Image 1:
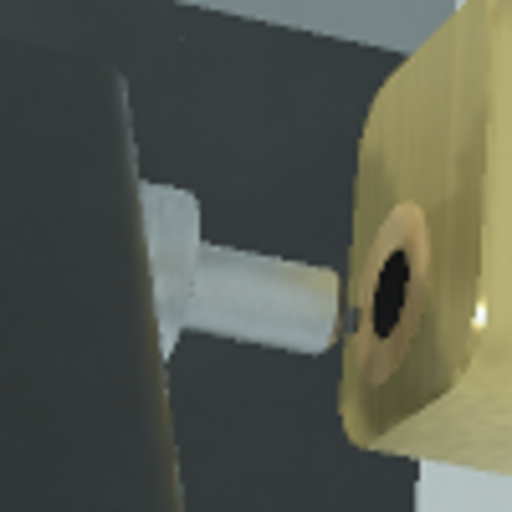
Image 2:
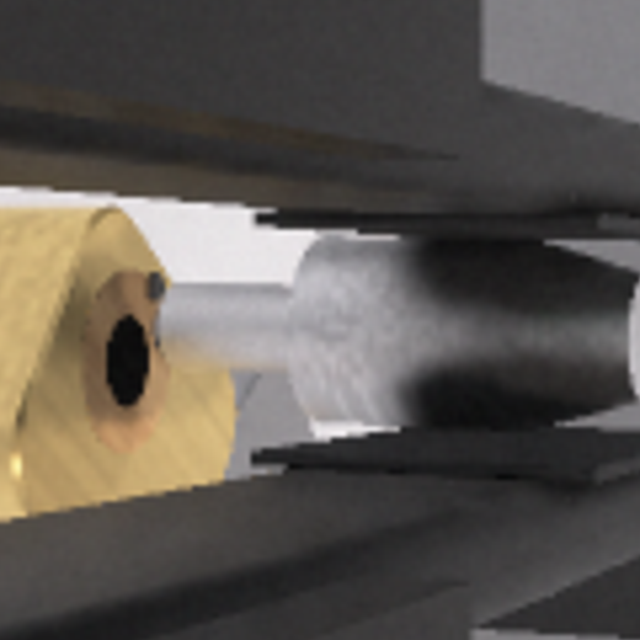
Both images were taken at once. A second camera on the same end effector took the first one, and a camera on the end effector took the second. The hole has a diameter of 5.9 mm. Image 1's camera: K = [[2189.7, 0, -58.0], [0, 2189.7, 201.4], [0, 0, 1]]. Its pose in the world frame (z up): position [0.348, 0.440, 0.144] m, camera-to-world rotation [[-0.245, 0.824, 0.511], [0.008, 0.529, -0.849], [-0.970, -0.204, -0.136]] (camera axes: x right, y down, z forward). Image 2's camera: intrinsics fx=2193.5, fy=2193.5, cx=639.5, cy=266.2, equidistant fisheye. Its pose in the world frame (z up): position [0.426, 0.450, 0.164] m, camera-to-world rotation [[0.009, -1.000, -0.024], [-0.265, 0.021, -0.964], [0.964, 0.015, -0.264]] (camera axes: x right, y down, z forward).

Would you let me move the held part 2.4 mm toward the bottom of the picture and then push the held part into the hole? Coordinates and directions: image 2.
Yes. It's already straight, so go ahead.
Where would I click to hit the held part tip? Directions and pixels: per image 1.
[335, 315]
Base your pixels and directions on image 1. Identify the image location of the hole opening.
[390, 293]
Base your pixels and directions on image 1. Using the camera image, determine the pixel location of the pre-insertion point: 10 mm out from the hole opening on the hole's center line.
[240, 262]
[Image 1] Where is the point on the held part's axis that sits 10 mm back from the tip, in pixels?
[184, 284]
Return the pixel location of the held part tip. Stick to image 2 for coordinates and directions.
[166, 325]
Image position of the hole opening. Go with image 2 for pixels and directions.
[127, 361]
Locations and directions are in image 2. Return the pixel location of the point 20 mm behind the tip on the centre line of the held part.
[463, 333]
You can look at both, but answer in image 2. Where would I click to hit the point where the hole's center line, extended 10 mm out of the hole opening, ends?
[268, 366]
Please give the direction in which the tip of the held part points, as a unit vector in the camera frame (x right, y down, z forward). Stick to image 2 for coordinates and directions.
[-0.96, -0.02, 0.26]
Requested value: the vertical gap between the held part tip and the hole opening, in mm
2.9
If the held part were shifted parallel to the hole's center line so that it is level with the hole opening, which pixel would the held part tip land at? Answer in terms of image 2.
[127, 323]
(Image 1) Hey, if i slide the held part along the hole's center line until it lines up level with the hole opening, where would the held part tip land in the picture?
[377, 324]
